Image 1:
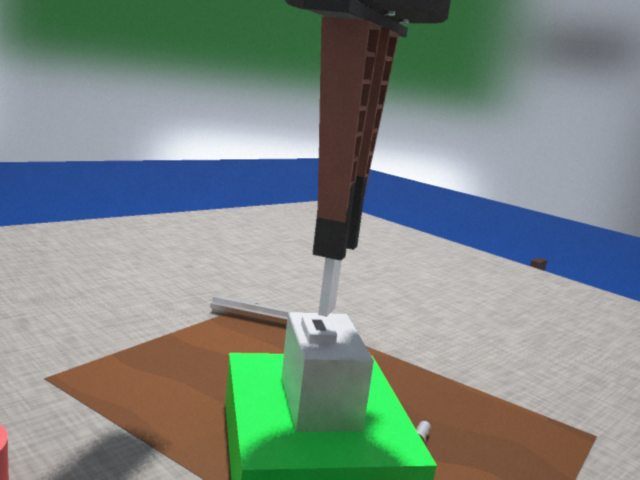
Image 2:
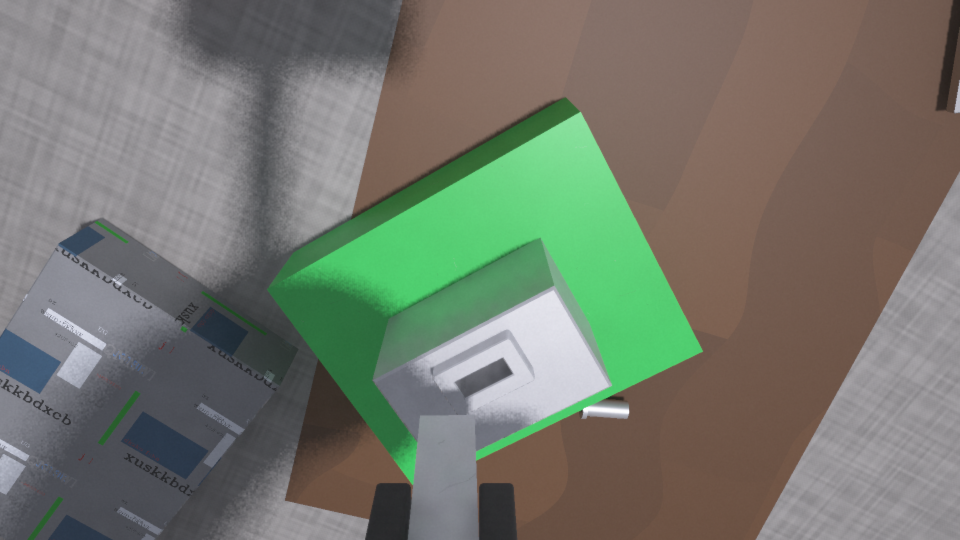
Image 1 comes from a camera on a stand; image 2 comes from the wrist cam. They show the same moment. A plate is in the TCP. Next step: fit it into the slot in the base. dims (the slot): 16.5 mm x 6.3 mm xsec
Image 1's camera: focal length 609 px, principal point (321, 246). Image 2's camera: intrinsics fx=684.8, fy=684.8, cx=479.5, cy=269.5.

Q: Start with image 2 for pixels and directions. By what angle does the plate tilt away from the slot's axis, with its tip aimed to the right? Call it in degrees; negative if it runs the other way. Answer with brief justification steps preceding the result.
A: Tip at (447, 422)
30 mm back along its center line: (445, 492)
If it were straight, that would be at (443, 493)
The difference has a component of 2.1 px to the right
At about 4.12 px/mm, that's 2.1 / 4.12 = 0.5 mm
Its tail end leans asin(0.5 / 30) = 1° that way, so its tip points to the left
=> -1

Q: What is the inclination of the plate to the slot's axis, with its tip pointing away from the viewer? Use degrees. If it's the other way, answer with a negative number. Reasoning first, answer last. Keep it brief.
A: If it were straight, the plate would be seen about 34° from end-on
It's seen about 34° from end-on
Its tail end leans 34 - 34 = 0°
=> 0

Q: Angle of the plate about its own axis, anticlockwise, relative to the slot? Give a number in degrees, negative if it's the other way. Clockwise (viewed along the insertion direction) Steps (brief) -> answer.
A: Across its tip, its midline runs from (420, 423) to (474, 422)
Matched to the slot, that would run from (424, 434) to (470, 410)
So it's rolled about 30° clockwise
=> -30

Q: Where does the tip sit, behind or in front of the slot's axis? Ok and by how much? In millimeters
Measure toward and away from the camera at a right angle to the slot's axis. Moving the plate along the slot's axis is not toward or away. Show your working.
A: Image 2: tip at (447, 422), slot at (483, 378)
Image 1: tip at (326, 311), slot at (319, 324)
Let g be the gap along the axis, d the offset away from image 2's camera, and s the offset to the right in image 2
s ≈ -10.3 mm
In image 2 it looks 12.0 mm out along the axis: 0.5 g + 0.86 d + 0.04 s = 12.0
In image 1 it looks 7.5 mm out along the axis: 0.92 g - 0.12 d + 0.37 s = 7.5
Solving: g = 13.2 mm, d = 6.8 mm
=> behind, 6.8 mm
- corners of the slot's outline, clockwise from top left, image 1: (311, 318), (321, 319), (327, 330), (316, 330)
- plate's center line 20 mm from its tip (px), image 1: (331, 278)
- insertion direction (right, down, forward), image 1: [-0.11, 0.96, 0.27]
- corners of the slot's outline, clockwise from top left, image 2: (454, 382), (502, 358), (512, 374), (465, 398)
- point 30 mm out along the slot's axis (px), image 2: (485, 438)
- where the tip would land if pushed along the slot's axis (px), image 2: (449, 397)
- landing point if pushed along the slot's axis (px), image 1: (324, 333)
